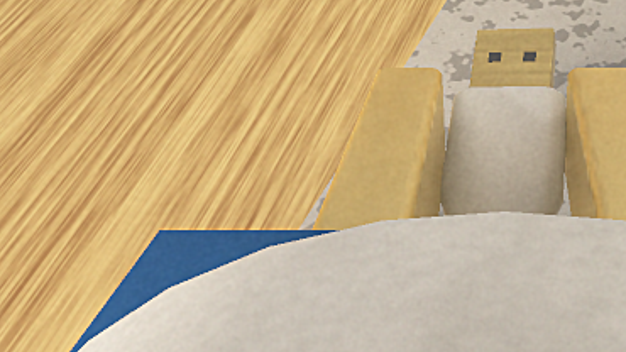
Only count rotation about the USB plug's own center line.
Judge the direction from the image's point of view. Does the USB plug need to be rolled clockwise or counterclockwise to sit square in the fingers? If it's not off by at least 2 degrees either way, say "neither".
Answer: Clockwise
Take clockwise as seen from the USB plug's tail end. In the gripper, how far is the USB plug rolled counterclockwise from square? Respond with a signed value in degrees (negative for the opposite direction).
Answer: 8
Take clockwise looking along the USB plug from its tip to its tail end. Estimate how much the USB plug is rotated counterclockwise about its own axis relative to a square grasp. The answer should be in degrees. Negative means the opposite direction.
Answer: -8
